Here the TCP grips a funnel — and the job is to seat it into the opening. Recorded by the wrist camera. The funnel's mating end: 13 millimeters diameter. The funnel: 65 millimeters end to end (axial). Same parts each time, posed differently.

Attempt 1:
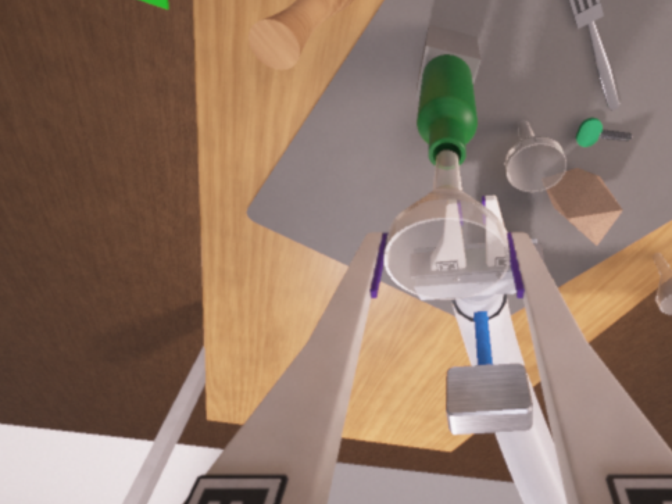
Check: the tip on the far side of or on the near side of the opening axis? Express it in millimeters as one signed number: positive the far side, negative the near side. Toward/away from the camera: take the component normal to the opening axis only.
0.0

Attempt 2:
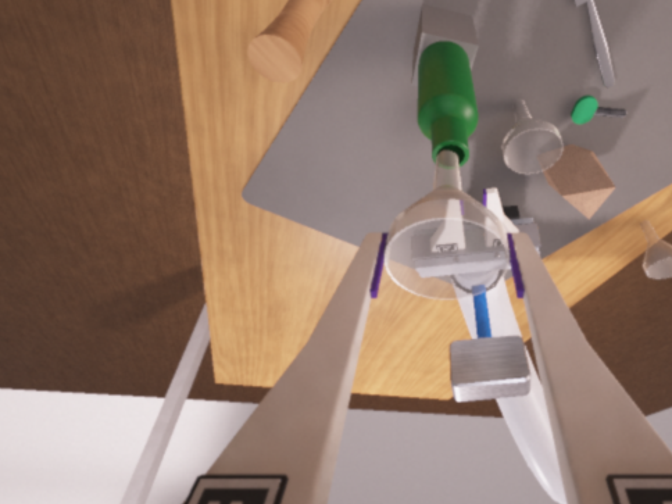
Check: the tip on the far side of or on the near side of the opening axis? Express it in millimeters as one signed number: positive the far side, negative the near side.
-2.2

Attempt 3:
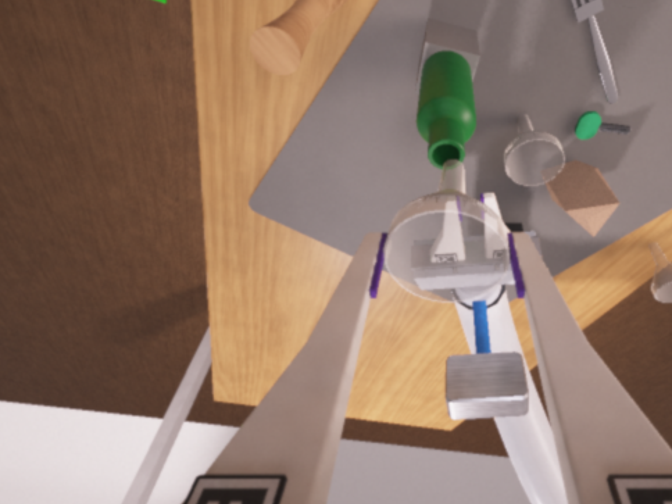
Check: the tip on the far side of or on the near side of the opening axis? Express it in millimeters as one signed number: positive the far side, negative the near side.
+2.7

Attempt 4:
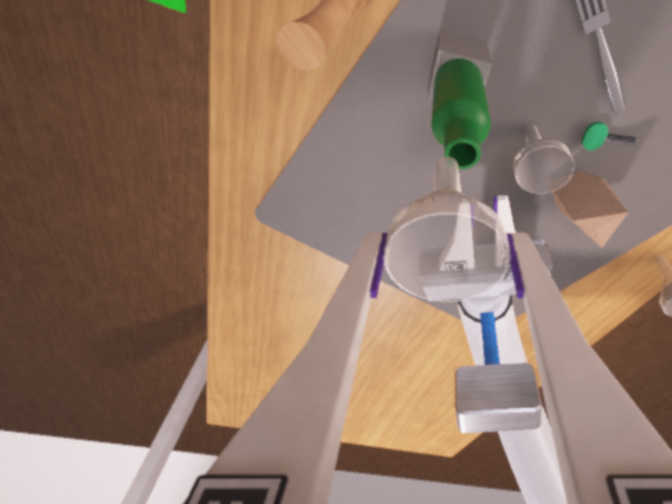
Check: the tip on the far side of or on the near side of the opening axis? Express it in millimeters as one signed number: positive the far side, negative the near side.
+0.6
